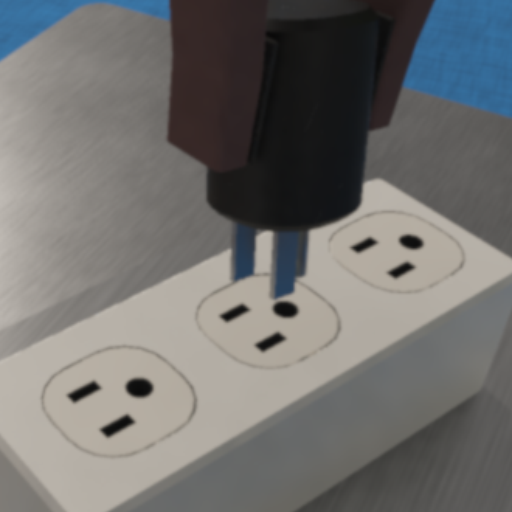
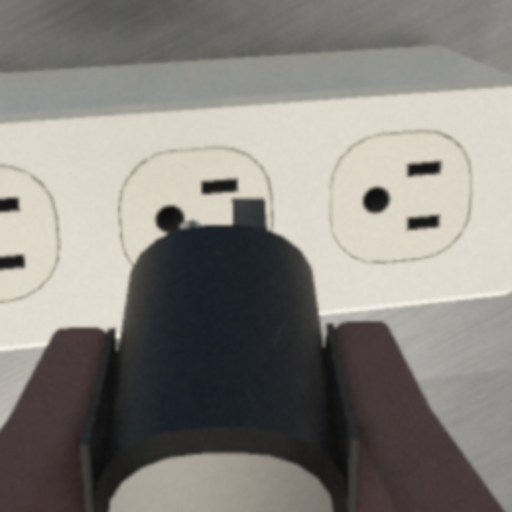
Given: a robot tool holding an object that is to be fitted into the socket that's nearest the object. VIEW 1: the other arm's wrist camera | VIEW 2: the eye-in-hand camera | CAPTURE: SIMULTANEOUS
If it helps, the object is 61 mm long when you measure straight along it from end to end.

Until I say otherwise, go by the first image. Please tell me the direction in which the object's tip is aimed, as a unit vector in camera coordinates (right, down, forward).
[0.04, 0.89, 0.45]
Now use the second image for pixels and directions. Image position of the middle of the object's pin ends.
(222, 227)
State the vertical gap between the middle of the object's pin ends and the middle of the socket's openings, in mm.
16.4 mm
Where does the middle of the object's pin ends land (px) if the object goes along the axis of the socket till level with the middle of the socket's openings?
(211, 197)
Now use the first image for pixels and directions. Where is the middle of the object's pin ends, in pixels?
(277, 281)
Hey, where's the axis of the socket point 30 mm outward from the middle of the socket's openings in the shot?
(284, 220)
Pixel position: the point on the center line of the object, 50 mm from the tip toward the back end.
(290, 61)
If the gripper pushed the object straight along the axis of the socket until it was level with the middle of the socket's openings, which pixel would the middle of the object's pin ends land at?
(269, 333)
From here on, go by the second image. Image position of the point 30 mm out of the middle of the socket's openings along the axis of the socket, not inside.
(214, 279)
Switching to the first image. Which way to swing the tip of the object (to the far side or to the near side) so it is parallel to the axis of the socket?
far side
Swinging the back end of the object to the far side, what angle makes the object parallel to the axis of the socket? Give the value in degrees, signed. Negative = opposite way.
-16
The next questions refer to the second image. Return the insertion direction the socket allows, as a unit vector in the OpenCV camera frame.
[-0.15, -0.21, 0.97]
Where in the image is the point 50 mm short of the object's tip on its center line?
(221, 451)
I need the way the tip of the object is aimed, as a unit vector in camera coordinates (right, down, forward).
[-0.01, -0.45, 0.89]
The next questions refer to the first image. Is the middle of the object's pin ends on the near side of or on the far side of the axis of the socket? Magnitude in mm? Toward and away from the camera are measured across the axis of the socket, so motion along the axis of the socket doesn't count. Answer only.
near side, 5.1 mm
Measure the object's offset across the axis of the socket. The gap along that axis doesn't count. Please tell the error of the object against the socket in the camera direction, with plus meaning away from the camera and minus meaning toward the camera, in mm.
-5.1 mm
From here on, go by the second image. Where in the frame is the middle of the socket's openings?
(197, 216)
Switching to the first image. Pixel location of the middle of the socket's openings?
(267, 318)
